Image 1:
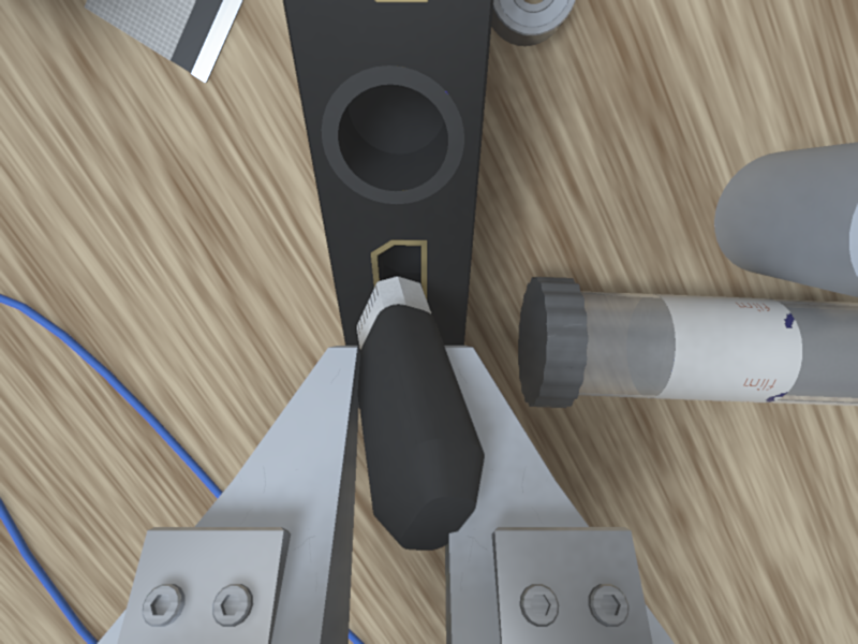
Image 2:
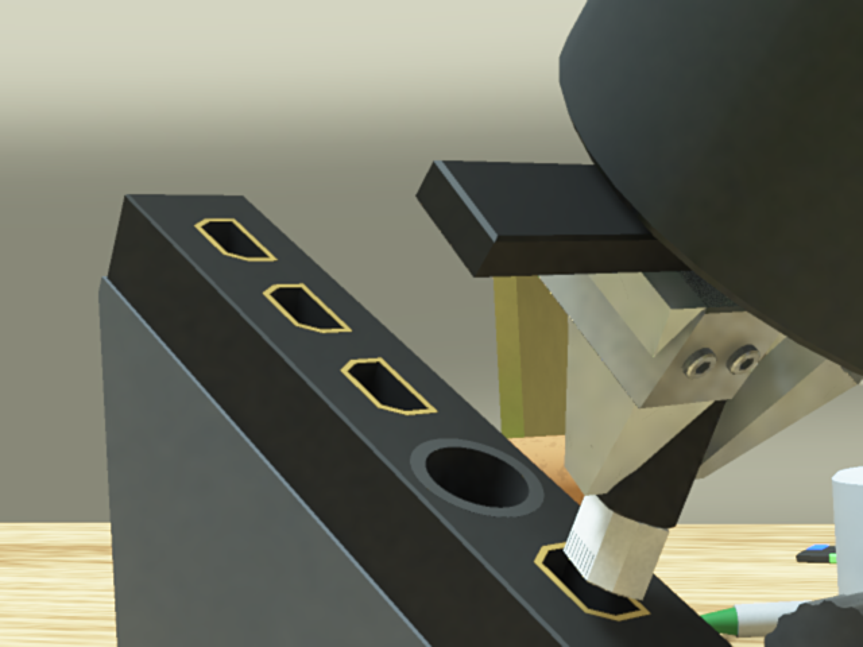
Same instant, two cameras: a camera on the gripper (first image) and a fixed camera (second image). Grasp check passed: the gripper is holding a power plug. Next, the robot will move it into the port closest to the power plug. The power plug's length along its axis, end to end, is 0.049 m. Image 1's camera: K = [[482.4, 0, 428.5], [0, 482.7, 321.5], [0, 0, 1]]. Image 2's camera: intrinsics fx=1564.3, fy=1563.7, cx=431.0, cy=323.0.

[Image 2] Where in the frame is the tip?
[599, 573]
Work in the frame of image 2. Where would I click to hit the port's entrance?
[585, 581]
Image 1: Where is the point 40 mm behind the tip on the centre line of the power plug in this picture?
[423, 467]
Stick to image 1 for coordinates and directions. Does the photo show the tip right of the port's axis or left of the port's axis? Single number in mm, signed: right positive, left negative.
-2.5
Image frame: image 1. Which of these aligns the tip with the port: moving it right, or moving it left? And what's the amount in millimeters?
Right, 2.5 mm
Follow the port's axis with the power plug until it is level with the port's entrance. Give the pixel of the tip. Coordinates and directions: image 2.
[588, 600]
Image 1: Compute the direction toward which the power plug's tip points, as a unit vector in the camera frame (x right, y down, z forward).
[-0.21, -0.58, 0.78]
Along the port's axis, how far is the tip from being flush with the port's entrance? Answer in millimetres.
5.2 mm
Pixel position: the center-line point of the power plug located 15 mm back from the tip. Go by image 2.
[634, 482]
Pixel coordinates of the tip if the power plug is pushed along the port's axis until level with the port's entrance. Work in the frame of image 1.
[387, 292]
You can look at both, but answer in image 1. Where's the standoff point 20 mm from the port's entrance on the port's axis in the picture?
[395, 350]
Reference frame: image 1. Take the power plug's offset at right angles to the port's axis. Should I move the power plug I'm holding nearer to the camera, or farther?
I should move it nearer.
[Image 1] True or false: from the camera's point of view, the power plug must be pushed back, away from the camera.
False
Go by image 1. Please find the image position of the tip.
[385, 309]
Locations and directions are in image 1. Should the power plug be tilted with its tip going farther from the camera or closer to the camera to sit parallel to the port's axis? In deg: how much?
Closer, 10°
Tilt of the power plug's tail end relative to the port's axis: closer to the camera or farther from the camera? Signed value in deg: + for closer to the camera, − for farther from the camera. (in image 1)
+10
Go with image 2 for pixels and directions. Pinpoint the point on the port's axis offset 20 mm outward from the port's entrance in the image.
[627, 474]
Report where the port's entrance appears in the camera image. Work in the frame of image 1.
[400, 277]
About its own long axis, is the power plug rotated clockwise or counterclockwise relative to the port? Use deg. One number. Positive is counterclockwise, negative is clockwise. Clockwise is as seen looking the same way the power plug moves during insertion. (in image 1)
-27
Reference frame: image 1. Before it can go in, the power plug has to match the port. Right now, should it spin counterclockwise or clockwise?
counterclockwise
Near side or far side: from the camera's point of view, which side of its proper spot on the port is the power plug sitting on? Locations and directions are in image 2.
Near side
